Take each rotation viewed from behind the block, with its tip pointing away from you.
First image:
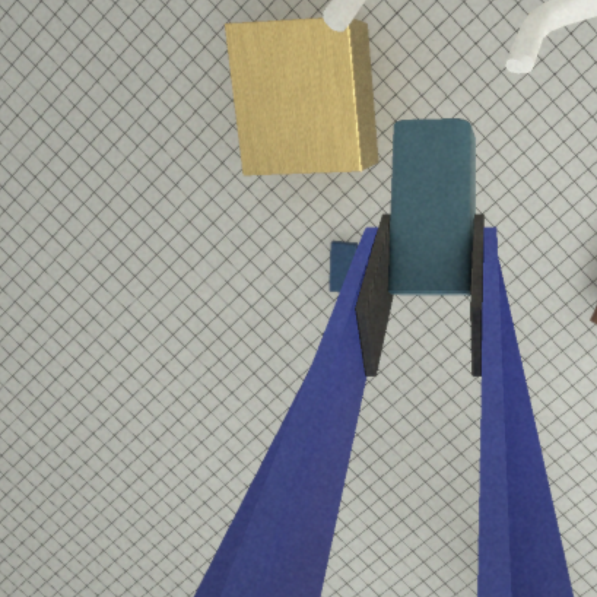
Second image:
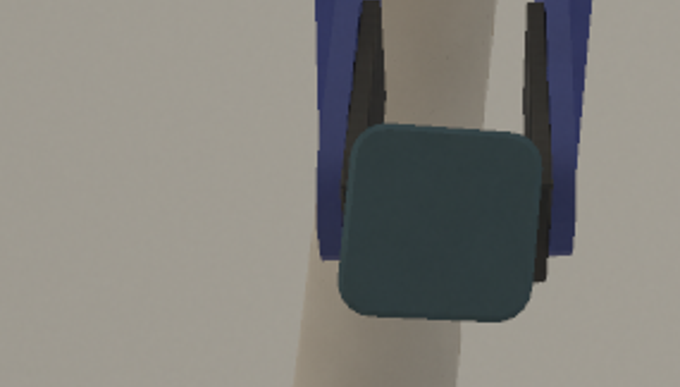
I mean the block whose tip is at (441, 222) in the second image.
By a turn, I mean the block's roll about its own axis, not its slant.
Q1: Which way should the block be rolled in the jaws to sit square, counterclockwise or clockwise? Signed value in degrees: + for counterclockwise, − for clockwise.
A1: -4
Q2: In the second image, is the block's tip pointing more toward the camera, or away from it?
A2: Toward
